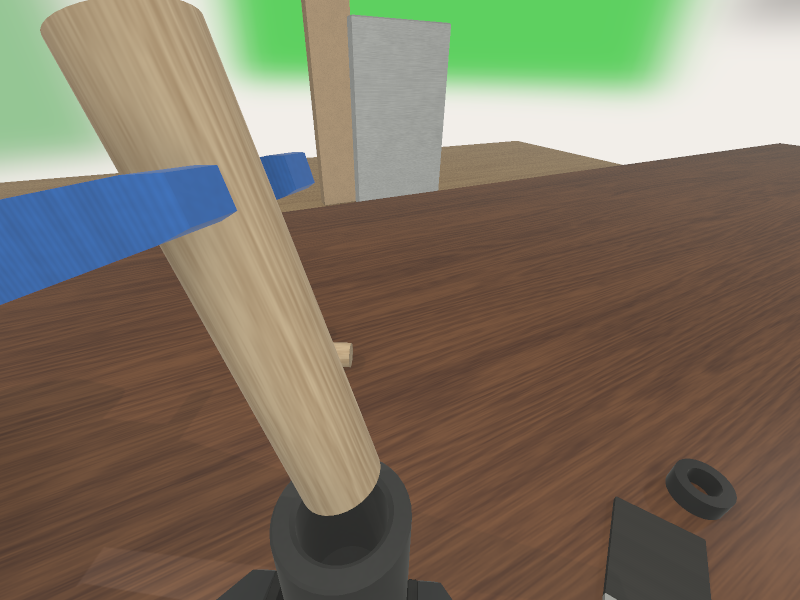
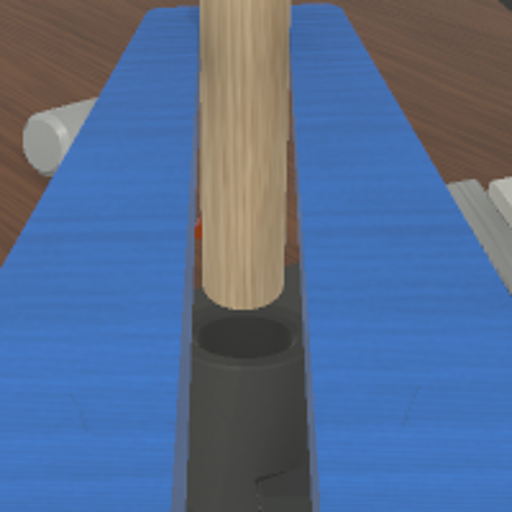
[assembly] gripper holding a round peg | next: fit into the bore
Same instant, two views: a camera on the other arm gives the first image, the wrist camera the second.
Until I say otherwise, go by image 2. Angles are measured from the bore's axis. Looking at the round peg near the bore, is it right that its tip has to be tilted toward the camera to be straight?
Yes

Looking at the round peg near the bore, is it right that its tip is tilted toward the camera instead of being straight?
No
